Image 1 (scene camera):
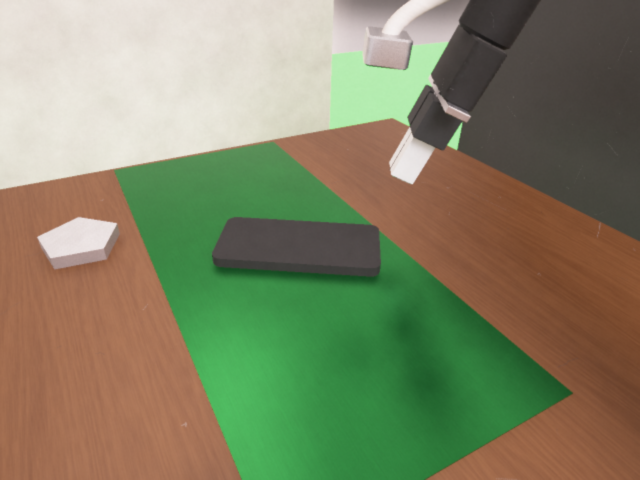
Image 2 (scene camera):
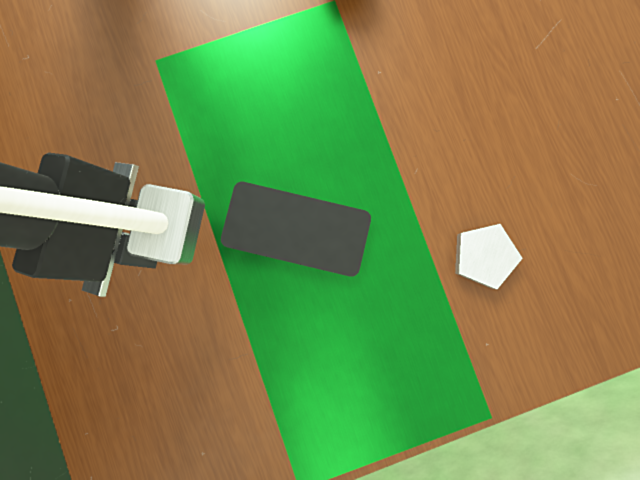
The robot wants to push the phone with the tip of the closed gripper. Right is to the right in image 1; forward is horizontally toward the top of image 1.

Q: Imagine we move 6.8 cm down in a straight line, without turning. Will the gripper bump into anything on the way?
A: Yes
